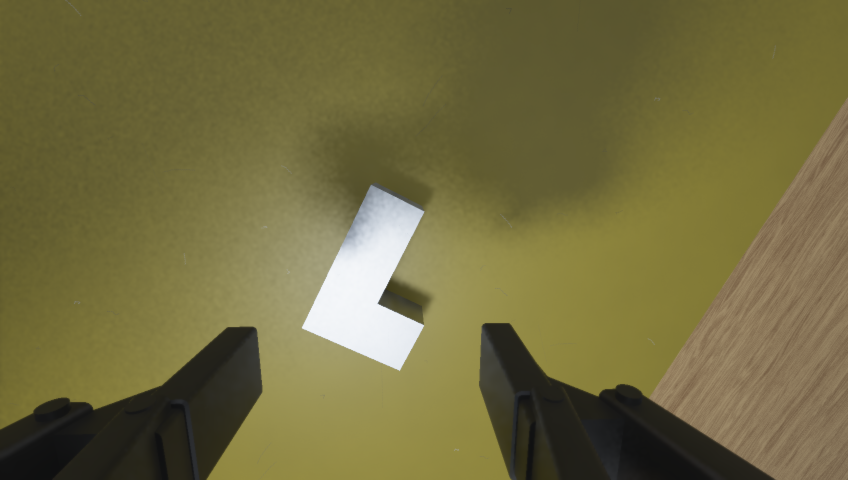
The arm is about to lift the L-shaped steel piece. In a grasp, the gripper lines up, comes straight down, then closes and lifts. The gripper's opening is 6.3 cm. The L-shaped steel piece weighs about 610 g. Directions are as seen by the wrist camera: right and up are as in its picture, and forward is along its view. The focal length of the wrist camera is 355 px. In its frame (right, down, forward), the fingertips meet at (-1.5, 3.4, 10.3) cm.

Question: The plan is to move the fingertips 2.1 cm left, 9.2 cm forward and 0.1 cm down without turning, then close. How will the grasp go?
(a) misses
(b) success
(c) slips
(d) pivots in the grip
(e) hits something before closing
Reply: e

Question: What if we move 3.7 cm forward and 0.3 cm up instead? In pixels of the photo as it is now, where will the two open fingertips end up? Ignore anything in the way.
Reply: (304, 319) and (465, 317)

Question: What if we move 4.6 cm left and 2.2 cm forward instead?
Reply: (156, 339) and (340, 336)
